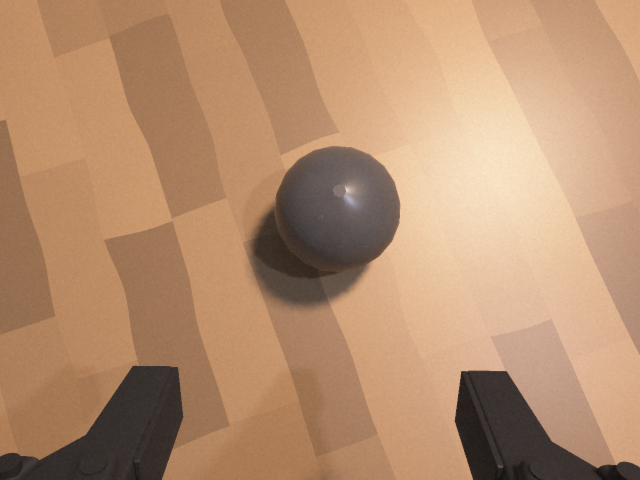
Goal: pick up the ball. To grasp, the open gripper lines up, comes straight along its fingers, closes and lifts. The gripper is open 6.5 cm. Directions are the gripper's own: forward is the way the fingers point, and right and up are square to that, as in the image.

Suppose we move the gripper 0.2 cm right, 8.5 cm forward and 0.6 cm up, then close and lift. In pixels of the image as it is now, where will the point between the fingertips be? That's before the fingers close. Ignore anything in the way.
(327, 234)

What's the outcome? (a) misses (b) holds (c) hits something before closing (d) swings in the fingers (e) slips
b

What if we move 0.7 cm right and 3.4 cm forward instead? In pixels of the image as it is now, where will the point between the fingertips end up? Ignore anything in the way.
(345, 318)

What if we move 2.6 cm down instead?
(318, 478)

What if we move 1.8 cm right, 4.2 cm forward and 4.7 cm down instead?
(372, 428)

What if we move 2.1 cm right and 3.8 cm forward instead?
(391, 312)

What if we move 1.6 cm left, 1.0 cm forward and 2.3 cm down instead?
(257, 438)

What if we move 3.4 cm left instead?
(173, 392)

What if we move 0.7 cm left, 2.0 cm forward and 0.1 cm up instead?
(294, 343)

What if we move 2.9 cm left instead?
(194, 392)
